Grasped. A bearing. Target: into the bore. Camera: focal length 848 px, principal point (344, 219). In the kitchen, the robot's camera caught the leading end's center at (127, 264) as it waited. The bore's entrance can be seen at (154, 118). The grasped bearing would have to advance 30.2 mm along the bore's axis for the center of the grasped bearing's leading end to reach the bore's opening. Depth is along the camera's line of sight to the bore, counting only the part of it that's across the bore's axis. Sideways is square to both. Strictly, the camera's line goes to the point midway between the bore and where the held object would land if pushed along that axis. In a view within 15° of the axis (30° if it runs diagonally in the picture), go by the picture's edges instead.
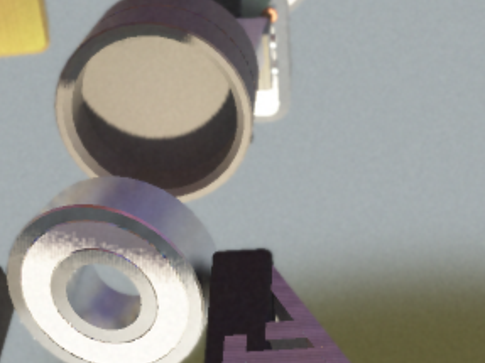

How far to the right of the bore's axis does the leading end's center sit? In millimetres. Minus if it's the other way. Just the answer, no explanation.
4.0

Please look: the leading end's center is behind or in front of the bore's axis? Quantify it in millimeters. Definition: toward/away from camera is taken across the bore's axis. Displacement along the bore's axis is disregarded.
Behind, 8.9 mm

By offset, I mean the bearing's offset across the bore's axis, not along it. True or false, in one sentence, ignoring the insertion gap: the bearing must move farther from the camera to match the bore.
False, it must not move farther from the camera.

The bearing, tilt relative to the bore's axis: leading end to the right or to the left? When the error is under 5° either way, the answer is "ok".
Right

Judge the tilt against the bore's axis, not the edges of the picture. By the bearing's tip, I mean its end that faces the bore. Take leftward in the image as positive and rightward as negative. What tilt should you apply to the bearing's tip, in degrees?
10°
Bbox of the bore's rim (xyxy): [70, 38, 236, 192]
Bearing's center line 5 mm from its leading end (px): (114, 282)
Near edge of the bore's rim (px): (181, 45)
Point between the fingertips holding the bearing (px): (113, 275)
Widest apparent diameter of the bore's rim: 170 px
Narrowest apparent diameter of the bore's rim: 150 px
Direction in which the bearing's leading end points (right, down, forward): [0.14, -0.46, 0.88]
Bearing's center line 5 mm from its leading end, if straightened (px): (121, 283)
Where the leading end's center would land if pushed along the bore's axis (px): (160, 172)
